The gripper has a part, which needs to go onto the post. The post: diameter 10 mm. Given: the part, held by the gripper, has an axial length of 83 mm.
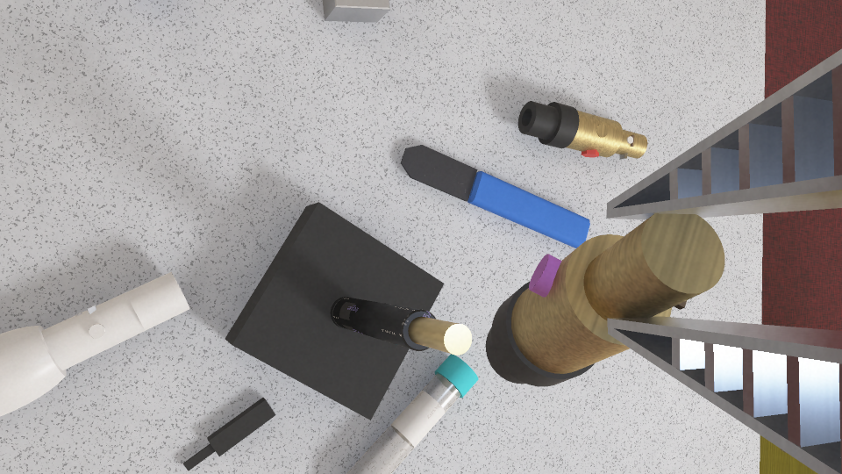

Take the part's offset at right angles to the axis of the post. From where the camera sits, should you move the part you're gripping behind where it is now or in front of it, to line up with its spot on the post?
In front
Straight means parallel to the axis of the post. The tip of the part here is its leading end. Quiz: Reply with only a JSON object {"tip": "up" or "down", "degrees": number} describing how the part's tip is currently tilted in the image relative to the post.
{"tip": "down", "degrees": 15.3}
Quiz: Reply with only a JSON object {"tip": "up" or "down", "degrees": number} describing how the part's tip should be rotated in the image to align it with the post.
{"tip": "up", "degrees": 15.3}
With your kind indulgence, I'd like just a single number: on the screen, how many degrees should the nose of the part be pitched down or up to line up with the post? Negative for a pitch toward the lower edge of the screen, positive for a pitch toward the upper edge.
+15.3°
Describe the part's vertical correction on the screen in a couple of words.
Move it down
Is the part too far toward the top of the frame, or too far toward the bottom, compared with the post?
Too far toward the top
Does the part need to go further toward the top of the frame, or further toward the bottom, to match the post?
Further toward the bottom
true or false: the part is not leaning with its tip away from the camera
false
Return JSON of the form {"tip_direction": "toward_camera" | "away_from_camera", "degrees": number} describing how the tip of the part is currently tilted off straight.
{"tip_direction": "away_from_camera", "degrees": 15.4}
